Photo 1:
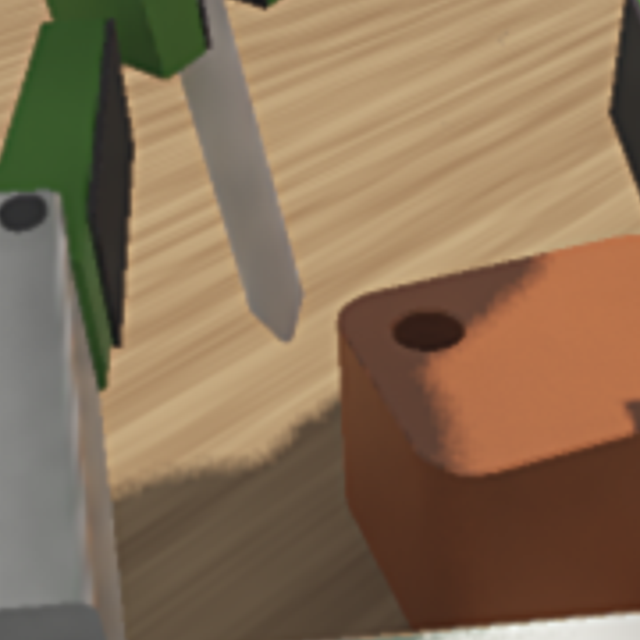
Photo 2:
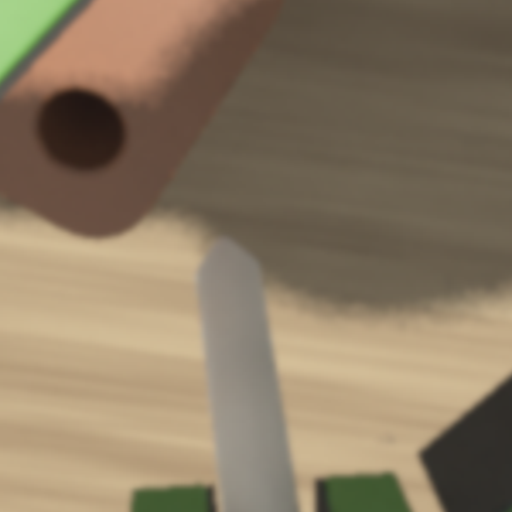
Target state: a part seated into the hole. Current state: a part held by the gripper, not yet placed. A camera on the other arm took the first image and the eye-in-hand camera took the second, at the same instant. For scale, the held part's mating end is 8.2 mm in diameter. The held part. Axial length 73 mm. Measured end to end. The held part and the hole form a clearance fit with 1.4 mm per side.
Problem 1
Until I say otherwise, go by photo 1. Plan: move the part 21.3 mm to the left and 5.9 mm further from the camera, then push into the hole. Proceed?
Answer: Not yet. That move goes the wrong way. Tilt the part's back end 9° to the right and 6° further from the camera, pivoting on its tip. Move the part 21.3 mm to the right and 5.9 mm further from the camera. Then guide it straight in.
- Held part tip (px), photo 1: (287, 338)
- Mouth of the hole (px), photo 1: (428, 328)
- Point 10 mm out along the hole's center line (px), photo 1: (427, 272)
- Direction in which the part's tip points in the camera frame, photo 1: [0.19, 0.85, 0.49]
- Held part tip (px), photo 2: (223, 243)
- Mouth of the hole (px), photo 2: (80, 132)
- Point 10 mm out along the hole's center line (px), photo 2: (66, 170)
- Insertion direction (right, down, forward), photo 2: [0.09, -0.69, 0.72]
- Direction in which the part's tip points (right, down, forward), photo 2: [-0.09, -0.73, 0.68]
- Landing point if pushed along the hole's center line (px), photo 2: (226, 230)
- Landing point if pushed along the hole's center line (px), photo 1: (288, 357)
